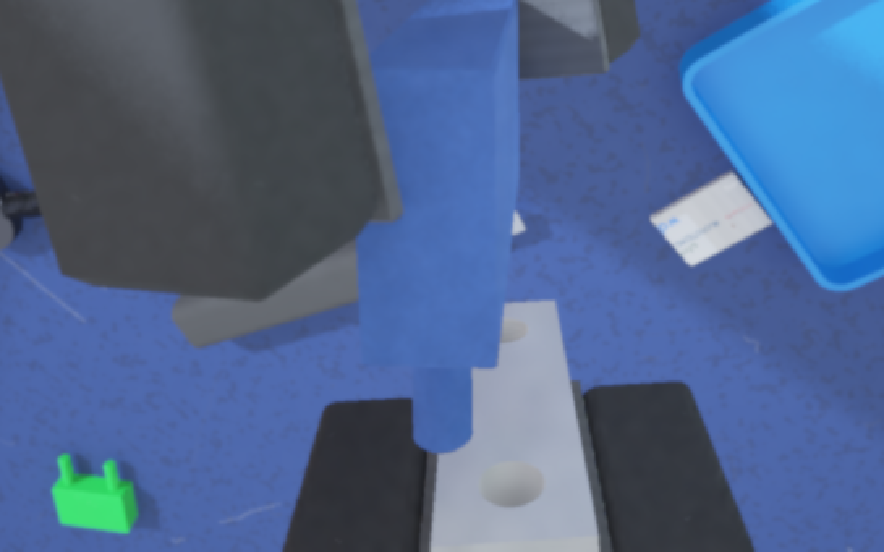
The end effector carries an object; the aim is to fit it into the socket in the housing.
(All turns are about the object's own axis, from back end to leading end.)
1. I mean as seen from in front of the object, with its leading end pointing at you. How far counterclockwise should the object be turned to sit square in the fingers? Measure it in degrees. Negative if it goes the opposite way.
25
